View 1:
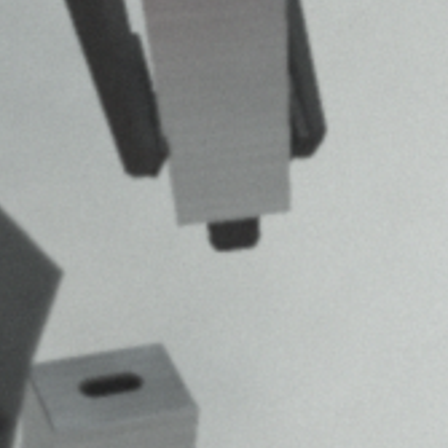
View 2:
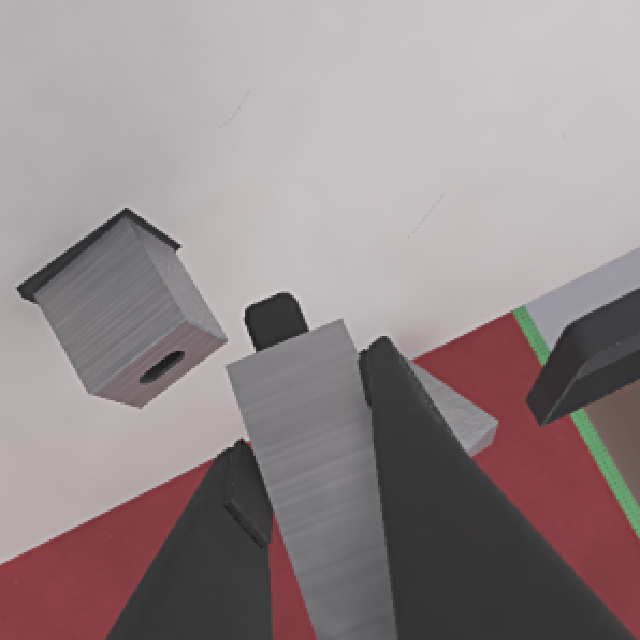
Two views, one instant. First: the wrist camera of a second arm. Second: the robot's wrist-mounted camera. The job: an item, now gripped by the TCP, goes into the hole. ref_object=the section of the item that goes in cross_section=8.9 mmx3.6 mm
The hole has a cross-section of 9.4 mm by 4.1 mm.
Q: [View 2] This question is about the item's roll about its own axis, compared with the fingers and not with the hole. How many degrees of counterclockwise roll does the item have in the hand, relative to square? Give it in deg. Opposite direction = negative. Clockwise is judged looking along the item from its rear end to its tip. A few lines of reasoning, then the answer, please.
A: Across its tip, its midline runs from (245, 311) to (289, 293)
Square in the fingers, that would run from (247, 313) to (287, 291)
So it's rolled about 15° clockwise
Answer: -15
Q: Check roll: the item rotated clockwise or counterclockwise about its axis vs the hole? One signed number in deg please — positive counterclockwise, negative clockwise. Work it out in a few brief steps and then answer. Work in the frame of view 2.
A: Across its tip, its midline runs from (245, 311) to (289, 293)
Matched to the hole, that would run from (247, 313) to (287, 291)
So it's rolled about 15° clockwise
Answer: -15
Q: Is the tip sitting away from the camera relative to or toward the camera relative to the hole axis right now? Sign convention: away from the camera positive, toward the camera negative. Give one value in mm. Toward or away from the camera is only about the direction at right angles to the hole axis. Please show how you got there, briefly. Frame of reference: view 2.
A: View 2: tip at (267, 302), hole at (161, 367)
View 1: tip at (235, 245), hole at (111, 384)
Let g be the gap along the axis, d the offset away from view 2's camera, and s the offset to the right in view 2
s ≈ 21.1 mm
In view 2 it looks -0.8 mm out along the axis: 0.91 g + 0.42 d - 0.03 s = -0.8
In view 1 it looks 24.2 mm out along the axis: 0.79 g - 0.61 d + 0.05 s = 24.2
Solving: g = 10.8 mm, d = -23.9 mm
Answer: -23.9
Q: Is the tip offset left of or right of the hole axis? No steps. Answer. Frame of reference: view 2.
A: Right
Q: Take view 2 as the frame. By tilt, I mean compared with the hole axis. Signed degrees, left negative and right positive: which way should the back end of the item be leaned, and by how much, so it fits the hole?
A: +10°
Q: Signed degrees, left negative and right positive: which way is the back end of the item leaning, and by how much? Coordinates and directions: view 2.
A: -10°
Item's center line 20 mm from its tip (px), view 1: (226, 146)
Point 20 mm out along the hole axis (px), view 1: (118, 279)
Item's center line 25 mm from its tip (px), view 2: (324, 447)
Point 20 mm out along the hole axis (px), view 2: (213, 455)
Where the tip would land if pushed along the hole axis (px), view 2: (233, 248)
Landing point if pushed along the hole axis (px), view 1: (229, 298)
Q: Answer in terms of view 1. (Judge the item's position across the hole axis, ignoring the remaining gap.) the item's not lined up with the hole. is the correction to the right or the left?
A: to the left
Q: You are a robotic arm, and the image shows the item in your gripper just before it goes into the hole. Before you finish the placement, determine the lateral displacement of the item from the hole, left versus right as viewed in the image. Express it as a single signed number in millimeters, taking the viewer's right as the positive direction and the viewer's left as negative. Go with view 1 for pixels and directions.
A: +18.1 mm
